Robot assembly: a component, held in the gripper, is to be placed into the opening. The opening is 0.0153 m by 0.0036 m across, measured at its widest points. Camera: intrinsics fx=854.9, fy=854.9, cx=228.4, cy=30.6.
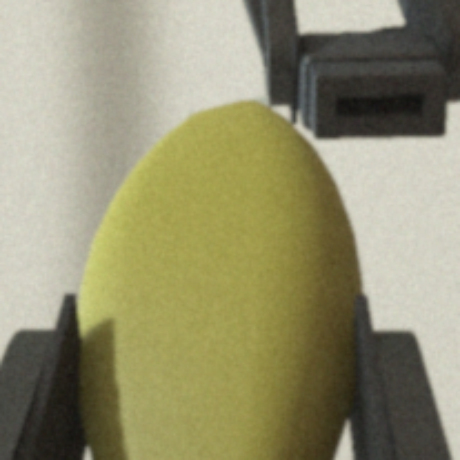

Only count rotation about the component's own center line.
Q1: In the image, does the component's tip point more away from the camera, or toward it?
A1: Away
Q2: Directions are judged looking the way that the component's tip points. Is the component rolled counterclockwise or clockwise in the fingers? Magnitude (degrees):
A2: Counterclockwise, 16 deg
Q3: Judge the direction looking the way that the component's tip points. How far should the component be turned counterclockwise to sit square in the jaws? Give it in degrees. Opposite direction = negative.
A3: -16
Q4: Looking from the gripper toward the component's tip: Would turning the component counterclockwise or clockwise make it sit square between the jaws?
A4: Clockwise
